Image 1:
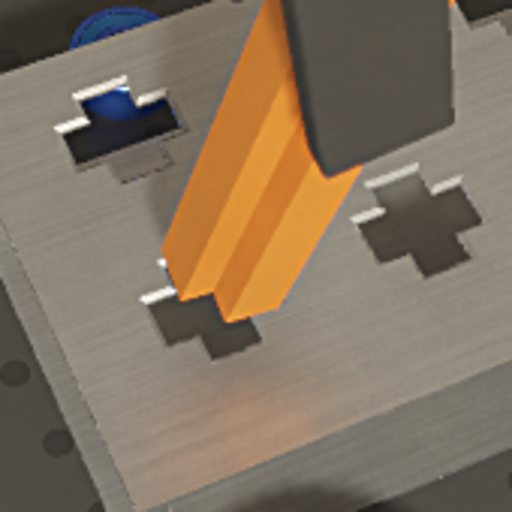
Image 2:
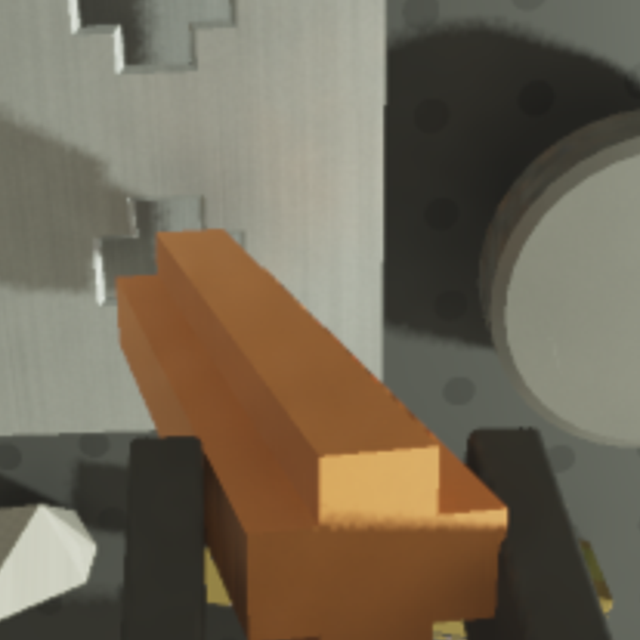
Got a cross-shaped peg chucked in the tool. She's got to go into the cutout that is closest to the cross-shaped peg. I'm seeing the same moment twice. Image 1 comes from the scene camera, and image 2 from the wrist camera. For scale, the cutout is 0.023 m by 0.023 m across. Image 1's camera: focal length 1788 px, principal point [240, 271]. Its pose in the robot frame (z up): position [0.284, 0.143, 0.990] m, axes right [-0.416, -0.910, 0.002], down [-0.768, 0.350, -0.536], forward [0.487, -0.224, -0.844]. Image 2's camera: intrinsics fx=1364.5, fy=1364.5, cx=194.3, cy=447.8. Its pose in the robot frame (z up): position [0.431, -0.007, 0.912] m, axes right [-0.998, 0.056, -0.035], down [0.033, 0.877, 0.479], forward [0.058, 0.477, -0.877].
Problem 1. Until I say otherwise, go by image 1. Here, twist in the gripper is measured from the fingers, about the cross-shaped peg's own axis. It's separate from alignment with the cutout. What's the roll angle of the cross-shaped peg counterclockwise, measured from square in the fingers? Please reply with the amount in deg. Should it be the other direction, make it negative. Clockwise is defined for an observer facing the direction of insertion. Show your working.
Across its tip, its midline runs from [206, 204] to [252, 315]
Square in the fingers, that would run from [206, 204] to [252, 315]
So it's rolled about 0°
Answer: 0

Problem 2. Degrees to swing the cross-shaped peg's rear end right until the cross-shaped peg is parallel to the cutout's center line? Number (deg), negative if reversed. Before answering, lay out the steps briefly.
Tip at [229, 259]
50 mm back along its center line: [296, 125]
If it were straight, that would be at [227, 85]
The difference has a component of 67.3 px right
At about 6.45 px/mm, that's 67.3 / 6.45 = 10.4 mm
Its rear end leans asin(10.4 / 50) = 12° that way, so its tip points left
Answer: -12

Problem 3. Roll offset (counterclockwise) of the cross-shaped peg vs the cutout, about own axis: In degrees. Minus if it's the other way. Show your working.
Across its tip, its midline runs from [206, 204] to [252, 315]
Matched to the cutout, that would run from [204, 204] to [254, 314]
So it's rolled about 2° clockwise
Answer: -2

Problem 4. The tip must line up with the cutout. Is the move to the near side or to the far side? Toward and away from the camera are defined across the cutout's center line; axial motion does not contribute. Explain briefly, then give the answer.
Image 1: tip at [229, 259], cutout at [212, 300]
Image 2: tip at [192, 305], cutout at [170, 268]
Let g be the gap along the axis, d the offset away from image 1's camera, and s the offset to the right in image 1
s ≈ 3.2 mm
In image 1 it looks 7.4 mm out along the axis: 0.52 g + 0.85 d - 0.01 s = 7.4
In image 2 it looks 4.0 mm across the axis (right is positive): -0.98 d + 0.21 s = 4.0
Solving: g = 19.8 mm, d = -3.4 mm
Answer: Far side

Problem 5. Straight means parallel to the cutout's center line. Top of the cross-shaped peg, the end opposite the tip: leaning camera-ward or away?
Camera-ward

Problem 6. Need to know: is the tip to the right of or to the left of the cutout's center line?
Right

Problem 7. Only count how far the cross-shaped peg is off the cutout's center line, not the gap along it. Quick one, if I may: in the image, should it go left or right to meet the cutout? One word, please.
left
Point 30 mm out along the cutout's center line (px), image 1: [210, 211]
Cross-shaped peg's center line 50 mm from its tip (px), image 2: [262, 407]
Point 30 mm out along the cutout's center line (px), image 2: [160, 344]
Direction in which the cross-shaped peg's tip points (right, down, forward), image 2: [-0.17, -0.34, 0.93]
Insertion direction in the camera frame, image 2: [0.03, -0.48, 0.88]
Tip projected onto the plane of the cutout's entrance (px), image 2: [196, 258]
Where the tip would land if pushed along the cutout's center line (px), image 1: [229, 315]

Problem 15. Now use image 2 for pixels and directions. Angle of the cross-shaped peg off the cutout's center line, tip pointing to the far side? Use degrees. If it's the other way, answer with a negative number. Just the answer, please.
10

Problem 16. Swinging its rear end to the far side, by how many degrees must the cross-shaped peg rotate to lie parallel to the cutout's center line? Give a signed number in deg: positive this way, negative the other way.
10

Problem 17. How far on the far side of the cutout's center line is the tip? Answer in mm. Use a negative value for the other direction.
-2.3
